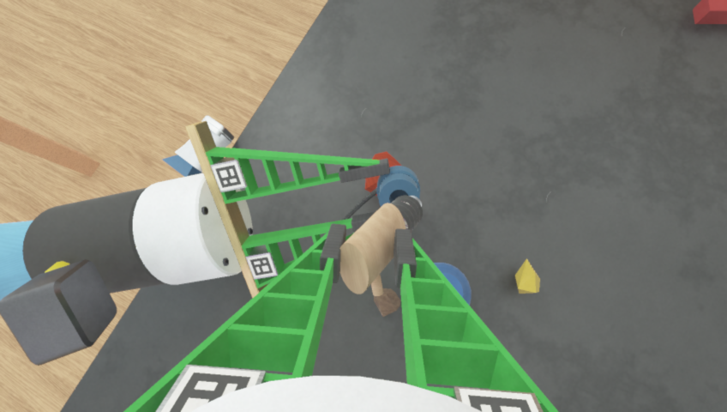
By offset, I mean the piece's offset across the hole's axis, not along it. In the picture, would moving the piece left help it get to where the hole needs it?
Yes
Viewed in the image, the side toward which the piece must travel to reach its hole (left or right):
Left
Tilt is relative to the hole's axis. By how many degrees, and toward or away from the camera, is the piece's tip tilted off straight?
5 degrees, away from the camera.
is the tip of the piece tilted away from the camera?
yes
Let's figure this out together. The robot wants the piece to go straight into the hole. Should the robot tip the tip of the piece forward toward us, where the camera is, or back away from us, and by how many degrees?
Forward toward us, 5 degrees.
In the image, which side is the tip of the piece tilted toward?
Right
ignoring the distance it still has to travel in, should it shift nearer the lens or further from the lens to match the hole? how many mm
nearer the lens, 2.9 mm
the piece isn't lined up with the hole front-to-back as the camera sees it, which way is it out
back, away from the camera
